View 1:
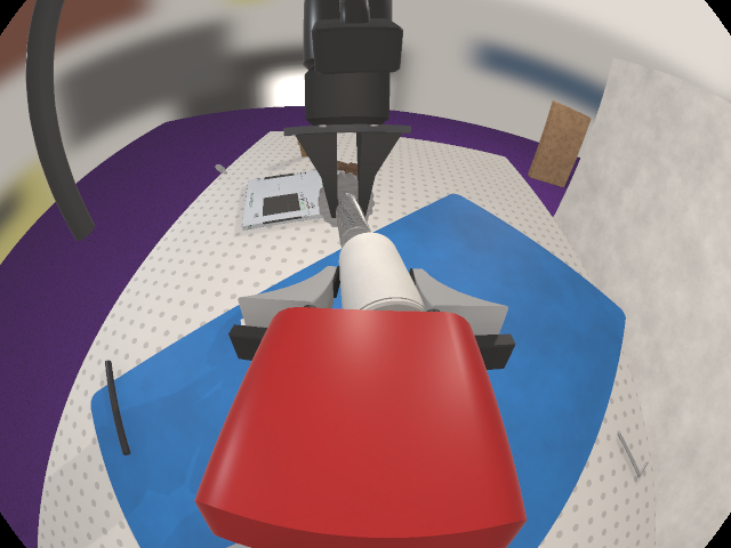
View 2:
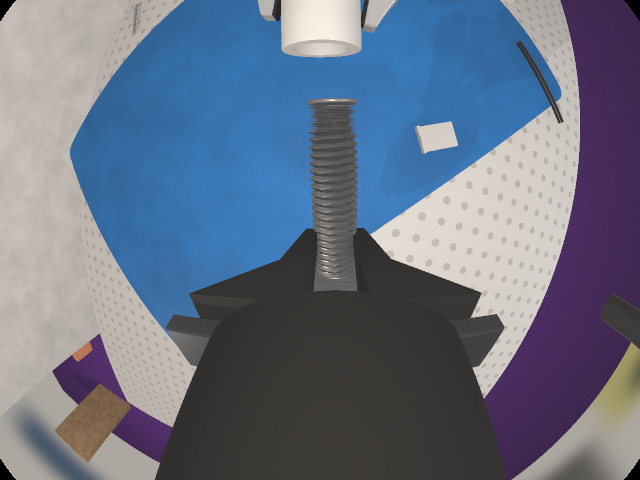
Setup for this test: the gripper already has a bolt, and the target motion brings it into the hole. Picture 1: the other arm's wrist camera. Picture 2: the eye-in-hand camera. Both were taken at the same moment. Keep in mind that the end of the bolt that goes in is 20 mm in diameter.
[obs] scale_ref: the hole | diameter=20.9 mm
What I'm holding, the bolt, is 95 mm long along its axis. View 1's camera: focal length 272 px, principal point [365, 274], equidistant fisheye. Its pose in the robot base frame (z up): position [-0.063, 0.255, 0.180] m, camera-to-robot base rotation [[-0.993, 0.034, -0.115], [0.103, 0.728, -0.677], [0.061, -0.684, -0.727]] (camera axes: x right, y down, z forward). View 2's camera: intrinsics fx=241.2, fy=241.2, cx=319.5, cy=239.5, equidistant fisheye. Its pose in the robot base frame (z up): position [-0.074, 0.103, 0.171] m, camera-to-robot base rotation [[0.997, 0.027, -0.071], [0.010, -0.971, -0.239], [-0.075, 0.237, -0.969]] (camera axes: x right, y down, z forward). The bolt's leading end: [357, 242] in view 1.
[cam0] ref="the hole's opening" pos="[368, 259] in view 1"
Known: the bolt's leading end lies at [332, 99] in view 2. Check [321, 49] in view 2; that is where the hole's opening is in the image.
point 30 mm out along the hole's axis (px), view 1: [362, 237]
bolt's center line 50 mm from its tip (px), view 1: [349, 214]
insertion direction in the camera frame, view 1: [0.12, 0.50, -0.86]
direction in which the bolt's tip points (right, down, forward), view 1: [0.14, 0.52, -0.84]
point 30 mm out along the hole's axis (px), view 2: [322, 121]
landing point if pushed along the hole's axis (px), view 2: [331, 49]
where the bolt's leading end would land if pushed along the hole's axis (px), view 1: [361, 258]

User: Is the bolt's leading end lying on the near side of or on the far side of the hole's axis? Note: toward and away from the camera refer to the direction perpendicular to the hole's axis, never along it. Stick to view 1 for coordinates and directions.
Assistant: near side

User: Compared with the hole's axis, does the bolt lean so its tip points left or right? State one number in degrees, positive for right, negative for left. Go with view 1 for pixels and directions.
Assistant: 1

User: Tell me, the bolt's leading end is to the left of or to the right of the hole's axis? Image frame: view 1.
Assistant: left

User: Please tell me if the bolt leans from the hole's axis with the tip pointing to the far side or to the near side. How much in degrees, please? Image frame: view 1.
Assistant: far side, 2°

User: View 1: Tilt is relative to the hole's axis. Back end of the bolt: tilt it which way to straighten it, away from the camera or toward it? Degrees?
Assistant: Away from the camera, 2°
